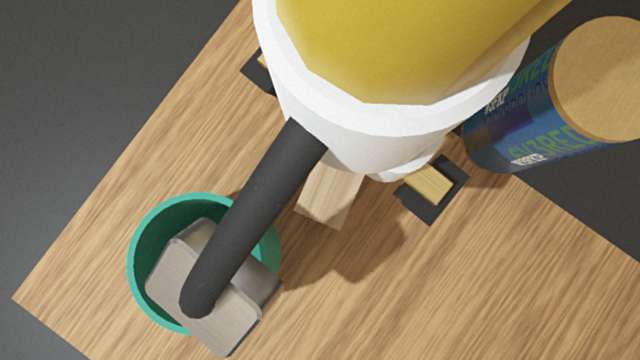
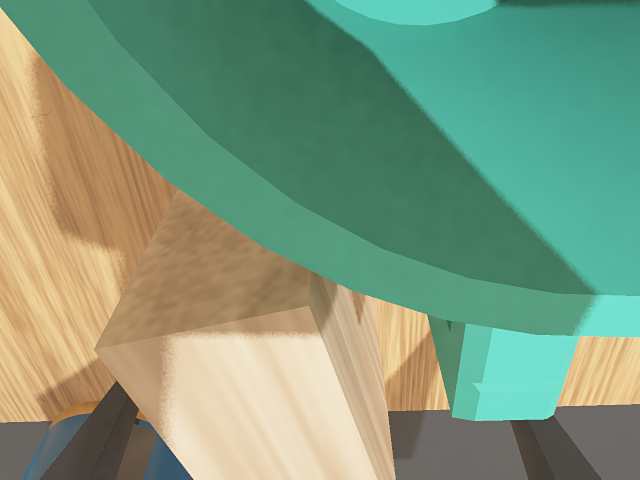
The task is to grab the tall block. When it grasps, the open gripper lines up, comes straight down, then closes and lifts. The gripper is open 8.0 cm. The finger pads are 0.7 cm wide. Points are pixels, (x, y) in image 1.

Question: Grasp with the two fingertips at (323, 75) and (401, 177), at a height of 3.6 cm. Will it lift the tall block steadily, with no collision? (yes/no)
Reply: no

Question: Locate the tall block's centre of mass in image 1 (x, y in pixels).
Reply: (336, 176)
